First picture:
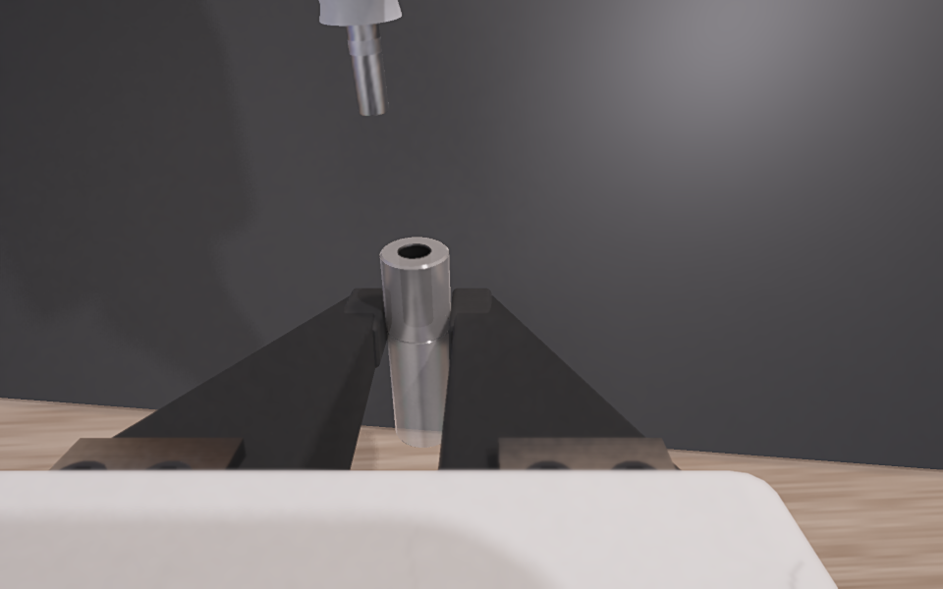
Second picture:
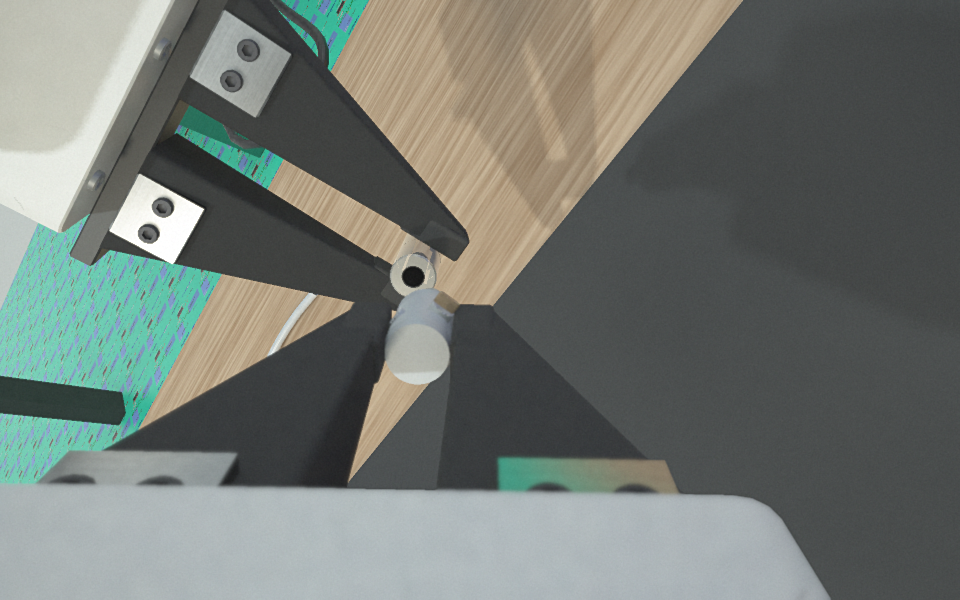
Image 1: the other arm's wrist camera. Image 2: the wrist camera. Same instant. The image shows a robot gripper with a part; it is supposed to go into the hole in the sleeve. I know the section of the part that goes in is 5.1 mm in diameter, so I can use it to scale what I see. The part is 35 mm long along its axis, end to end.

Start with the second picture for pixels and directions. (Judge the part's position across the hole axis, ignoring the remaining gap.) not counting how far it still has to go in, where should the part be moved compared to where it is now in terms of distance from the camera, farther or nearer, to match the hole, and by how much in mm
farther, 4.2 mm
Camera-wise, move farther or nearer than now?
Farther
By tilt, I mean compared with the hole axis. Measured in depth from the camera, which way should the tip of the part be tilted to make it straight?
Toward the camera
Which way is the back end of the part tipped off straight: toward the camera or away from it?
The back end is tipped toward the camera.
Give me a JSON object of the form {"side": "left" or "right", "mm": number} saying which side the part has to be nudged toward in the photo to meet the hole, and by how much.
{"side": "left", "mm": 5.6}
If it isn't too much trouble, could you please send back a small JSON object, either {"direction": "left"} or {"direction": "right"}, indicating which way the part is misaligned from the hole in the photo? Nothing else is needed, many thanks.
{"direction": "right"}
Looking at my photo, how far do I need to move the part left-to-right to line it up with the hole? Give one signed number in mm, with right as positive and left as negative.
-5.6 mm
